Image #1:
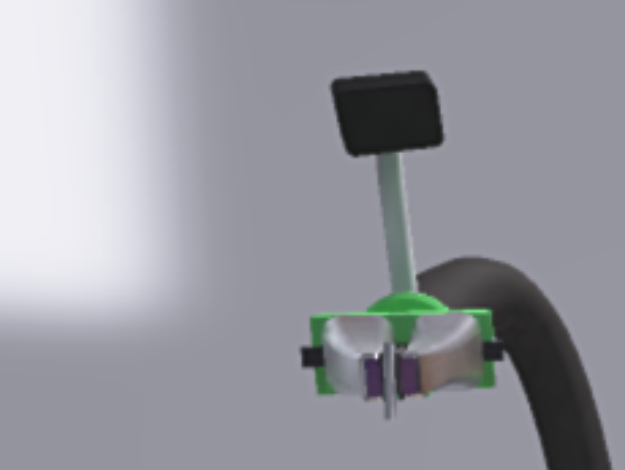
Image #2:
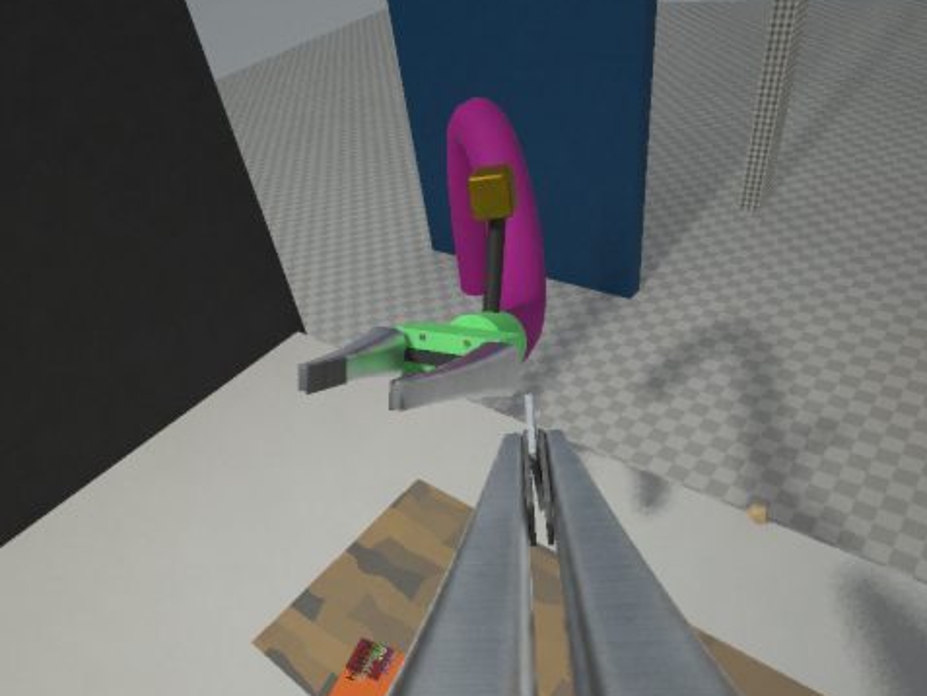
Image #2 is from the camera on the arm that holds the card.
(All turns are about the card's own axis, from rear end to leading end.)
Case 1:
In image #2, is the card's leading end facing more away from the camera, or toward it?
Away
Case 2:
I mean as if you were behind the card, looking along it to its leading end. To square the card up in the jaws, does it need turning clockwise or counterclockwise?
Clockwise
